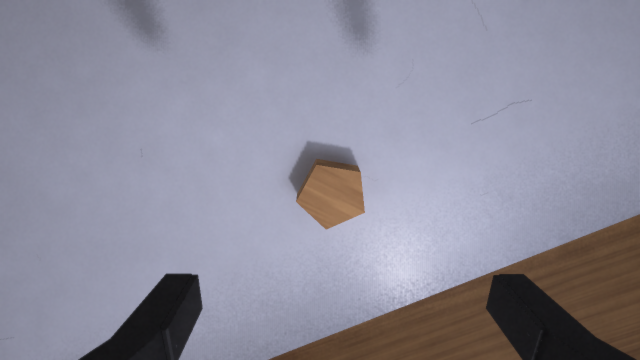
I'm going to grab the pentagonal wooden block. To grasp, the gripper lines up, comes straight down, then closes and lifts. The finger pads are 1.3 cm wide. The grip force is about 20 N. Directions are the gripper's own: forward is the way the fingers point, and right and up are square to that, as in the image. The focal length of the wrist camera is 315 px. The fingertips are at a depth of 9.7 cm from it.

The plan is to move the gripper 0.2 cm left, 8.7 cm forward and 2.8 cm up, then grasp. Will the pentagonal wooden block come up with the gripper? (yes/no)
no
